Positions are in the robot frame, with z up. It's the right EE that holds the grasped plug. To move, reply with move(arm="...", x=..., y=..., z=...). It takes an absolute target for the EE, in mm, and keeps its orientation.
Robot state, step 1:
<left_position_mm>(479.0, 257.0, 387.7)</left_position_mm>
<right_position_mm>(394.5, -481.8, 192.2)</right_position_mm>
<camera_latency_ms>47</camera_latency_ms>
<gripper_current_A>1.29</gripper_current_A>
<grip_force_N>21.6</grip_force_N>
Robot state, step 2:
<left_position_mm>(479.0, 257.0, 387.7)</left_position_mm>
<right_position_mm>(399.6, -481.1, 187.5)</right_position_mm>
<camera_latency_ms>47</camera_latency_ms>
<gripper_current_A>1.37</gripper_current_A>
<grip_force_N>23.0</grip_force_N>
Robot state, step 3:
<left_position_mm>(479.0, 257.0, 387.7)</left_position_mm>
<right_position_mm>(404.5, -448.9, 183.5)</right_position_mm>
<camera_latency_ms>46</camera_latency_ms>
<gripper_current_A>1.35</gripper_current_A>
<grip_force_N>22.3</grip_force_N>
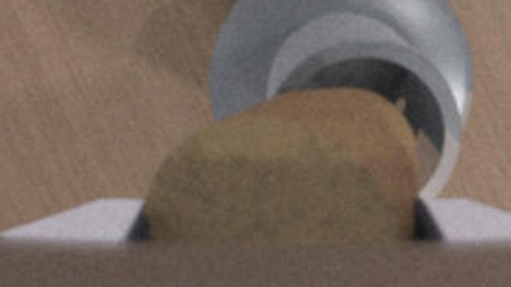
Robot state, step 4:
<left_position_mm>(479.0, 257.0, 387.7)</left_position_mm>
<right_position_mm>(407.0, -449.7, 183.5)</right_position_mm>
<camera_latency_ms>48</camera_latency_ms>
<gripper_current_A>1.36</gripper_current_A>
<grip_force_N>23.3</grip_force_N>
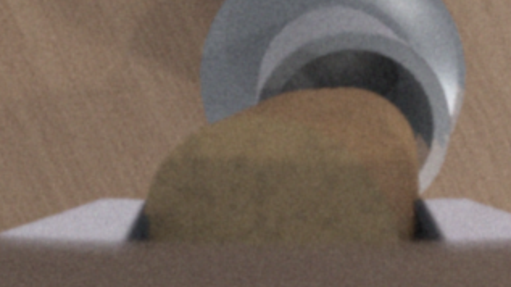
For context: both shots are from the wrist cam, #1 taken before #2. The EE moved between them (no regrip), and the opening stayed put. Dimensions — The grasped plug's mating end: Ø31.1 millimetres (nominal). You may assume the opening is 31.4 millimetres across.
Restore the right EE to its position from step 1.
move(arm="right", x=394.5, y=-481.8, z=192.2)
